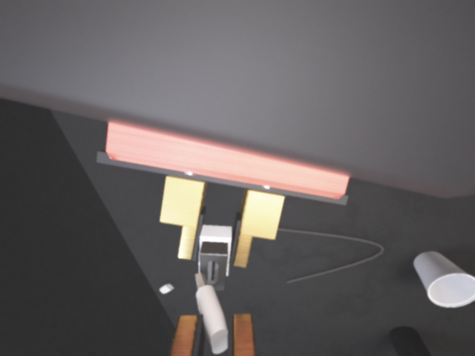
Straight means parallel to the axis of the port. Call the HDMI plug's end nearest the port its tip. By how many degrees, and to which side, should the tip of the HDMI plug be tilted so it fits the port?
21° to the right

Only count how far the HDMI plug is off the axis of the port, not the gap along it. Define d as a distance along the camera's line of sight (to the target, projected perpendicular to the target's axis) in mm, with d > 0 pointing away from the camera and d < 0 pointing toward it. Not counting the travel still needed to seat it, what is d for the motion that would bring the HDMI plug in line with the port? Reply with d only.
-6

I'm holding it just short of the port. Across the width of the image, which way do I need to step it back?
To the right.

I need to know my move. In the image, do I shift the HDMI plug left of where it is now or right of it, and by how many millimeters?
Right of it, 5 mm

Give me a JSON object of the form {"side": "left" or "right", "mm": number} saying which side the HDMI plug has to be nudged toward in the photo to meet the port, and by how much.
{"side": "right", "mm": 5}

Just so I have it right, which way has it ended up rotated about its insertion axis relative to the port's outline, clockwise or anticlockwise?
Anticlockwise

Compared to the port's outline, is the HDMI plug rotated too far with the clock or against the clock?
against
